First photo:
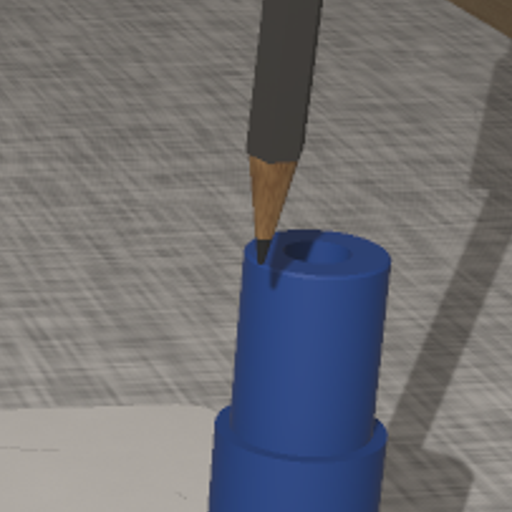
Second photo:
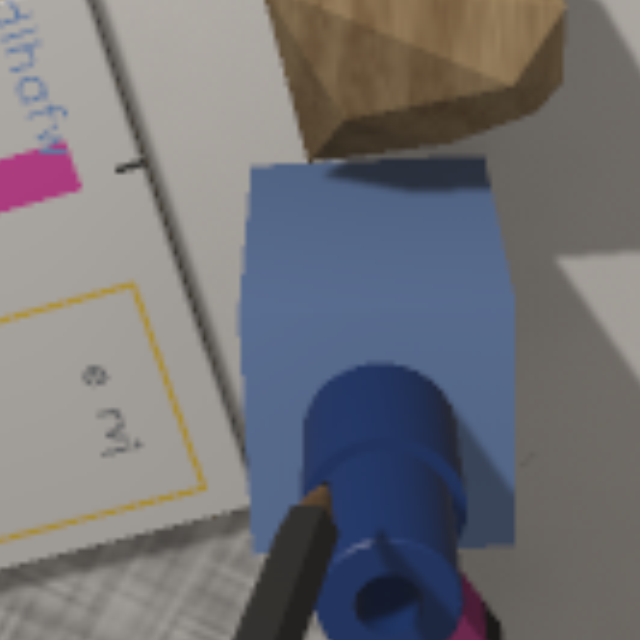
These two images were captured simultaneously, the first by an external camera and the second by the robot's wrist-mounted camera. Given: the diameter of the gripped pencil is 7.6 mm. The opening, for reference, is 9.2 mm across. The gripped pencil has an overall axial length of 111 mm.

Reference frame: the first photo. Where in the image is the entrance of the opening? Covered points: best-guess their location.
[317, 252]
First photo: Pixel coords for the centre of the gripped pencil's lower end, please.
[260, 263]
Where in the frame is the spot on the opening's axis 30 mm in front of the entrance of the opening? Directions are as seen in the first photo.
[338, 35]
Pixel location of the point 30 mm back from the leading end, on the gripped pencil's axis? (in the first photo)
[287, 48]
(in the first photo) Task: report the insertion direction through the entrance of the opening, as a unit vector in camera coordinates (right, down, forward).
[0.01, 0.92, 0.40]
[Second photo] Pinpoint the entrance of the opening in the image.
[389, 604]
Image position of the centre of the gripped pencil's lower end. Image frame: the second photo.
[326, 482]
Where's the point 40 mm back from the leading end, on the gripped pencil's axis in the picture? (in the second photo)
[277, 615]
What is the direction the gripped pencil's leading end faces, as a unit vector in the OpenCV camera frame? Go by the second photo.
[0.19, -0.37, 0.91]
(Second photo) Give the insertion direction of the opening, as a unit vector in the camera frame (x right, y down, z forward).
[0.05, -0.47, 0.88]
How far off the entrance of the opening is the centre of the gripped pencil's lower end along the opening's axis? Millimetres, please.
5.4 mm
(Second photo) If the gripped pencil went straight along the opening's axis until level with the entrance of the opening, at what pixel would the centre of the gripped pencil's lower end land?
[326, 463]
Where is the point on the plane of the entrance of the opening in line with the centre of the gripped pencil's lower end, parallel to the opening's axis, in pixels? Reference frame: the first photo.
[257, 302]
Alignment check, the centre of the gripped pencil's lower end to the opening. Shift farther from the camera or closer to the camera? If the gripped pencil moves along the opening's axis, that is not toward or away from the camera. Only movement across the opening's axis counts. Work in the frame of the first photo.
farther
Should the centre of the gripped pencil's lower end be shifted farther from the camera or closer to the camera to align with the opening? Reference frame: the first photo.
farther
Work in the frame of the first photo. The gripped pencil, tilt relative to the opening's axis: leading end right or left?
left
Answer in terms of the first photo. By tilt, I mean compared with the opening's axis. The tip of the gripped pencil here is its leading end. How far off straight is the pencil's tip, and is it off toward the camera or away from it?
10°, away from the camera
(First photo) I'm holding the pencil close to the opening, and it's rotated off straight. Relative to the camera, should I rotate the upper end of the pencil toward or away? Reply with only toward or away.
away
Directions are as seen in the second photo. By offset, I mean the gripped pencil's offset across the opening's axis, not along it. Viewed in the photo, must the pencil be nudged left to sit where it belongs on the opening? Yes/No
No
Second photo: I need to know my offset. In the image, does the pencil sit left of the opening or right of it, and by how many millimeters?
Left of it, 7.5 mm
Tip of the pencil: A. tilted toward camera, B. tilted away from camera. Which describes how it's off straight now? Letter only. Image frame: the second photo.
B
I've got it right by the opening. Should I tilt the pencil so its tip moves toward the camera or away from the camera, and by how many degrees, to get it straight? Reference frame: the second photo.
Tip toward the camera, 7°
